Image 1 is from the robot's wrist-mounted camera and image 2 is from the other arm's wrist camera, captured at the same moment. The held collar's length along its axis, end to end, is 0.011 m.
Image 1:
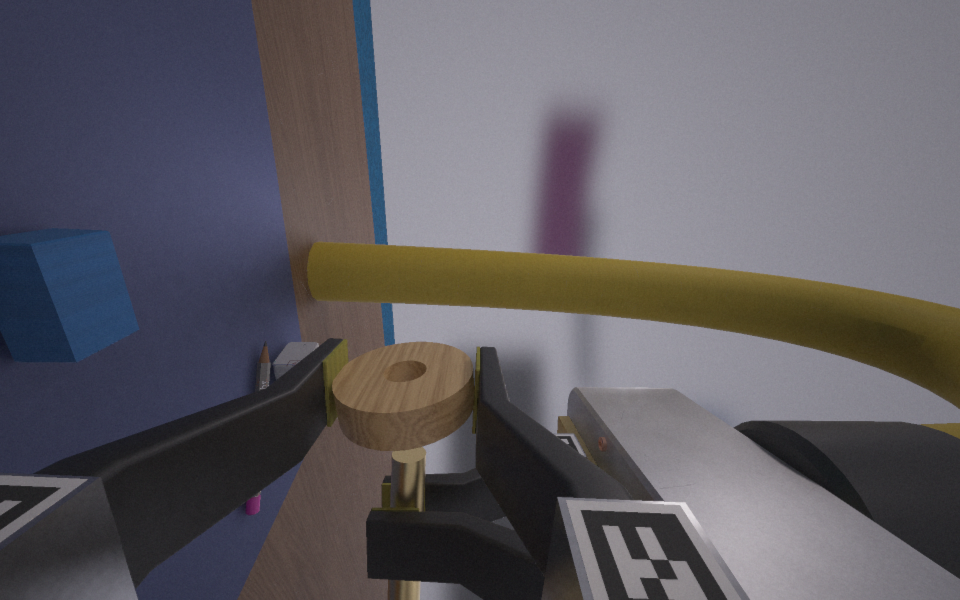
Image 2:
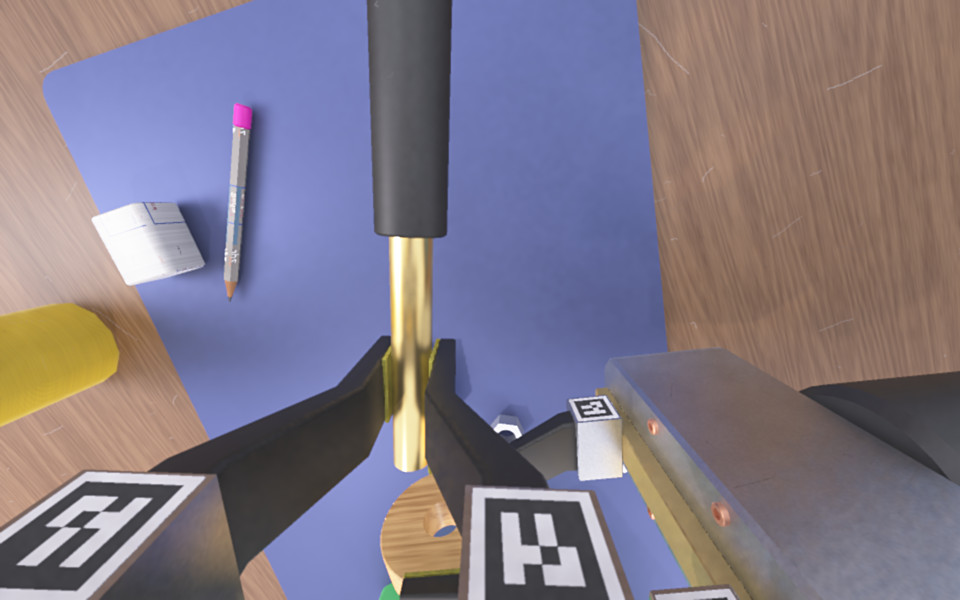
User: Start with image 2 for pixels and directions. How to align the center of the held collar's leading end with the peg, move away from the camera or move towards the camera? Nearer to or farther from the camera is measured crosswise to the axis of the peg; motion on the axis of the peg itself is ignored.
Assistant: away
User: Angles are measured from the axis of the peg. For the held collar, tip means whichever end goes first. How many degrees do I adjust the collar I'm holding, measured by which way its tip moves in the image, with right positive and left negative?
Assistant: 12°
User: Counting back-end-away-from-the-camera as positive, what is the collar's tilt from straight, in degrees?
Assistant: 4 degrees
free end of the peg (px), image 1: [409, 453]
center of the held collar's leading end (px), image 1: [409, 404]
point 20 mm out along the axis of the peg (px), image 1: [411, 390]
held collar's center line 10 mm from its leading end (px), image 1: [405, 372]
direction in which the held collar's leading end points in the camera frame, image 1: [0.03, 0.95, 0.32]
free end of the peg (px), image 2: [412, 458]
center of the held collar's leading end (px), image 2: [442, 518]
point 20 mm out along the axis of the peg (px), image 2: [412, 515]
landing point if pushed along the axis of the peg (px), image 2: [443, 462]
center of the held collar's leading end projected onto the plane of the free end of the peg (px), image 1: [406, 470]
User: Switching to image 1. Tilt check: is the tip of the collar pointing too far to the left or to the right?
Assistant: right
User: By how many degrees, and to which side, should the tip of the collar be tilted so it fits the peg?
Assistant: 7° to the left
